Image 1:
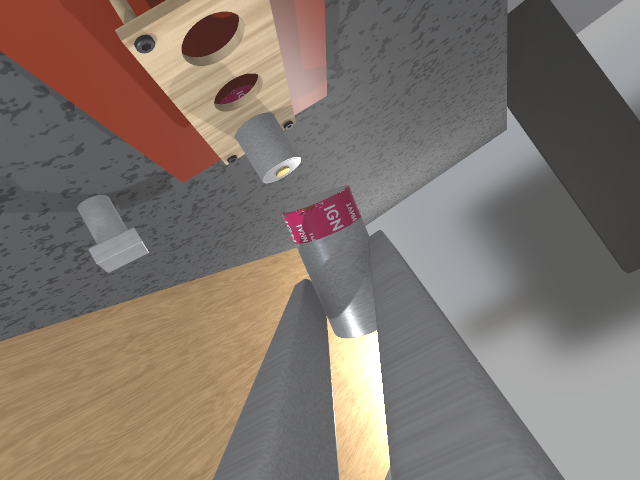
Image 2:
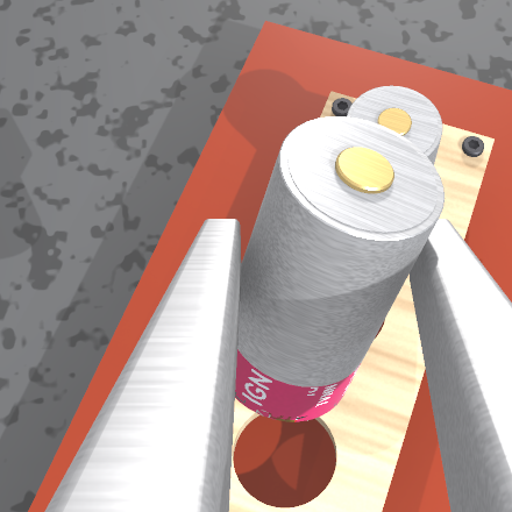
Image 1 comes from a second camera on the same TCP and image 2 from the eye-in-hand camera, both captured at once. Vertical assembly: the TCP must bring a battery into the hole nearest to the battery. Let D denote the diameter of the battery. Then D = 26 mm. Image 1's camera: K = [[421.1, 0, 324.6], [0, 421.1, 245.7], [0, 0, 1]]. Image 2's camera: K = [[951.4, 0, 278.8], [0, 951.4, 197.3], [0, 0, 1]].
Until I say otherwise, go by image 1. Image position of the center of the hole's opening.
(214, 40)
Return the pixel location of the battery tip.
(315, 198)
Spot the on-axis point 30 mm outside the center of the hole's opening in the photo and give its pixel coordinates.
(254, 104)
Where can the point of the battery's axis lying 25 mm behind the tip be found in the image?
(341, 261)
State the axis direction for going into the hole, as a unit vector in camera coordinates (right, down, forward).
[-0.53, -0.84, 0.10]
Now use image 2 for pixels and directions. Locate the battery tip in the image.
(282, 361)
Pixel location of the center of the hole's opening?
(284, 454)
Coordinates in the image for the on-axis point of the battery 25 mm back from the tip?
(318, 277)
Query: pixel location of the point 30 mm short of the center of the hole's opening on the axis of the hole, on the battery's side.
(285, 418)
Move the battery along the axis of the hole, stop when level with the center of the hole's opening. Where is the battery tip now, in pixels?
(281, 463)
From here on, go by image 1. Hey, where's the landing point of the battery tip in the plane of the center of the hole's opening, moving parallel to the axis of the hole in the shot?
(212, 36)
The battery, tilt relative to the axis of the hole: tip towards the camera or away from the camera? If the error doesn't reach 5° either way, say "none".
towards
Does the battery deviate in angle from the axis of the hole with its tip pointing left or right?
right
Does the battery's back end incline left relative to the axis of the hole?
yes
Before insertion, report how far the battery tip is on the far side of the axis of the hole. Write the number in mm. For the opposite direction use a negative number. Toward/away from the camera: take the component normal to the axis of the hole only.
-2.4
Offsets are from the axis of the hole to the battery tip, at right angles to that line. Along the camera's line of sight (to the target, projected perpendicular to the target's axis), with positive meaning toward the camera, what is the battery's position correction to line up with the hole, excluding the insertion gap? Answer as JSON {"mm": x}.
{"mm": -2.4}
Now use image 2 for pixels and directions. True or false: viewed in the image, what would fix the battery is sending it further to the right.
True
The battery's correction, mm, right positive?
0.9 mm
